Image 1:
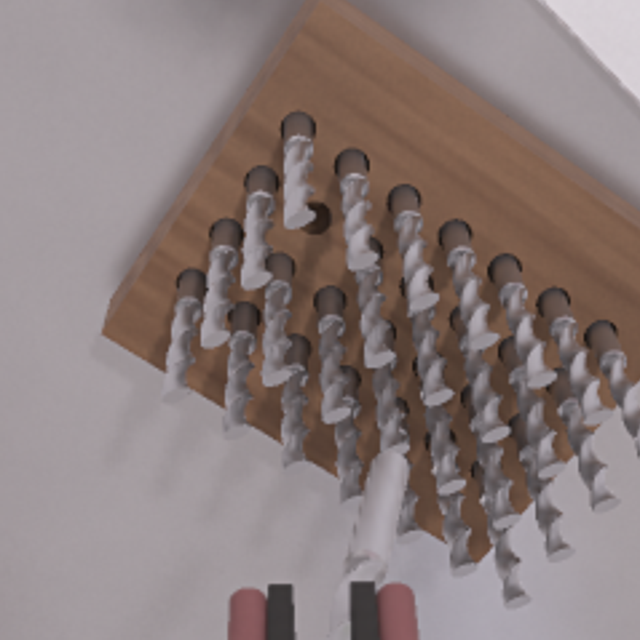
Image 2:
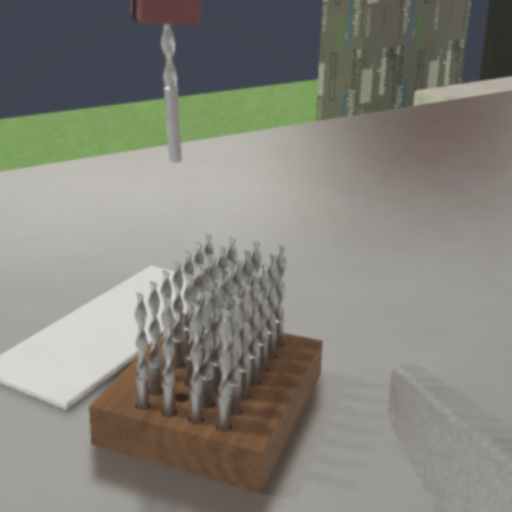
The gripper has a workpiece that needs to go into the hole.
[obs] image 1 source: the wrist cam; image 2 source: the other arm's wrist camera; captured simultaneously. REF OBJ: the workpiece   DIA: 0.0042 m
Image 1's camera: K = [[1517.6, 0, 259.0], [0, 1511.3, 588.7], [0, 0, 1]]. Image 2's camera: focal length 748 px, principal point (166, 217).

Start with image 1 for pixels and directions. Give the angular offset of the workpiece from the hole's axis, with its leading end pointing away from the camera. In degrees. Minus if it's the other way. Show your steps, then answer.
Leading end at (390, 467)
30 mm back along its center line: (357, 596)
If it were straight, that would be at (409, 621)
The difference has a component of 25.8 px towards the camera
At about 9.32 px/mm, that's 25.8 / 9.32 = 2.8 mm
Its tail end leans asin(2.8 / 30) = 5° that way, so its leading end points away from the camera
Answer: 5

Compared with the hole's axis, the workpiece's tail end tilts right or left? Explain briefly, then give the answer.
Leading end at (390, 467)
30 mm back along its center line: (357, 596)
If it were straight, that would be at (409, 621)
The difference has a component of 49.7 px left
At about 11.18 px/mm, that's 49.7 / 11.18 = 4.4 mm
Its tail end leans asin(4.4 / 30) = 8° that way, so its leading end points right
Answer: left

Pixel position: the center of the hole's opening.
(314, 218)

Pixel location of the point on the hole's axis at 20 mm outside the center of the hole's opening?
(316, 263)

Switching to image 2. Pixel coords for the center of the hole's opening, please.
(181, 397)

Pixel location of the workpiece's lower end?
(175, 160)

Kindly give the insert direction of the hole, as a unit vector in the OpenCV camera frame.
[0.01, 0.94, 0.34]

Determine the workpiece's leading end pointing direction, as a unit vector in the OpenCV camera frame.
[0.07, 0.87, 0.49]

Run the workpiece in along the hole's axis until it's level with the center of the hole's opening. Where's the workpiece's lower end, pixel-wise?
(177, 386)

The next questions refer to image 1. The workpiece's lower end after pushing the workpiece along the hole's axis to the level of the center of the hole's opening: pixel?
(359, 218)
